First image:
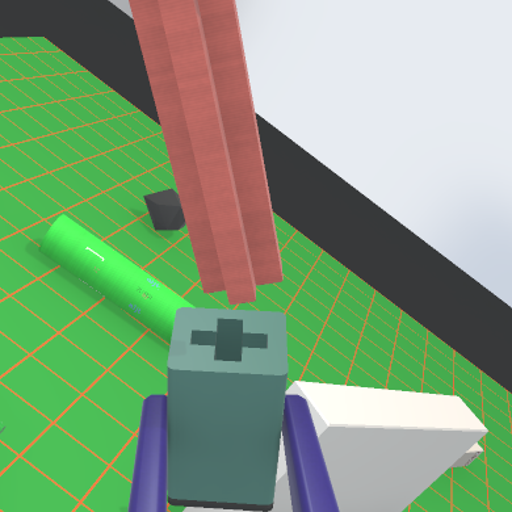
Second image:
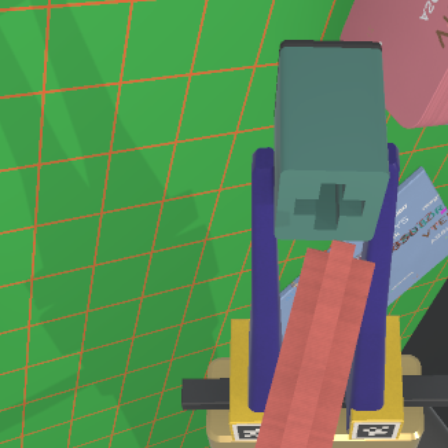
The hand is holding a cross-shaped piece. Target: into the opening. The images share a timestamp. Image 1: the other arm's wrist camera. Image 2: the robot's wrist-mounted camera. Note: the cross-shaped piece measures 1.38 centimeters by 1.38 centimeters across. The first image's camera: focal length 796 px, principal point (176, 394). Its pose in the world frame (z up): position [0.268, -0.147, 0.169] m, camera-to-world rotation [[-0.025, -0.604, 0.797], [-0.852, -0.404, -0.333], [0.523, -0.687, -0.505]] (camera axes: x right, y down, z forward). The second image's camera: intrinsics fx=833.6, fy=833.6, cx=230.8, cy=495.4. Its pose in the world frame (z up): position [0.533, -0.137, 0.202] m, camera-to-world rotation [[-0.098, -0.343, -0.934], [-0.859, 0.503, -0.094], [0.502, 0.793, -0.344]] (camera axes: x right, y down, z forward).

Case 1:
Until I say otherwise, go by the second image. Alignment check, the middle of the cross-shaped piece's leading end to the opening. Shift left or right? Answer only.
Left

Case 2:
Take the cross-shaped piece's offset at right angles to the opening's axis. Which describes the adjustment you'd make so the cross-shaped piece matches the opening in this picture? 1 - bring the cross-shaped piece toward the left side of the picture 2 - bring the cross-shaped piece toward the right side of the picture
1

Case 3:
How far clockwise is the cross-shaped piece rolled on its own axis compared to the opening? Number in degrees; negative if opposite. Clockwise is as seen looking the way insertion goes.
0

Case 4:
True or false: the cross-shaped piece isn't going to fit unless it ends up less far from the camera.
True

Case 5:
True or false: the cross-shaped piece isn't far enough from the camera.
False

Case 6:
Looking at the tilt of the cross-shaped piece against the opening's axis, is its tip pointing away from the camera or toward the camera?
Toward

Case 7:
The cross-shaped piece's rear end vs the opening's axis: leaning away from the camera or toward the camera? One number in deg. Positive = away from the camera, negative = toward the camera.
+3

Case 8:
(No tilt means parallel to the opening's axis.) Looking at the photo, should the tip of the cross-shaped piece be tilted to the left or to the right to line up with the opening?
To the left.

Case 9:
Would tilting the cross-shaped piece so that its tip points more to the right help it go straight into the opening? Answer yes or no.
no
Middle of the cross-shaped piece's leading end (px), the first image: (243, 281)
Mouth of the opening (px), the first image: (229, 339)
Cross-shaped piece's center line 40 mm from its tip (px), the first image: (193, 51)
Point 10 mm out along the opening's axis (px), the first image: (231, 292)
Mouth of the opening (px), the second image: (329, 207)
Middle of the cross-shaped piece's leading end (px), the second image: (340, 260)
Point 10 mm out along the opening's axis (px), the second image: (330, 248)
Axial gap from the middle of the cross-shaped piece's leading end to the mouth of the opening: 12.4 mm
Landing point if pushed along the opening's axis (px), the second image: (338, 209)
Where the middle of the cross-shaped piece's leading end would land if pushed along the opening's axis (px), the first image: (239, 341)

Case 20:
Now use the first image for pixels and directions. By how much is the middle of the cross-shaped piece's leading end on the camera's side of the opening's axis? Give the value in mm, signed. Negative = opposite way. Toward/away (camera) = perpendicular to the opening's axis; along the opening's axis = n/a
+0.4
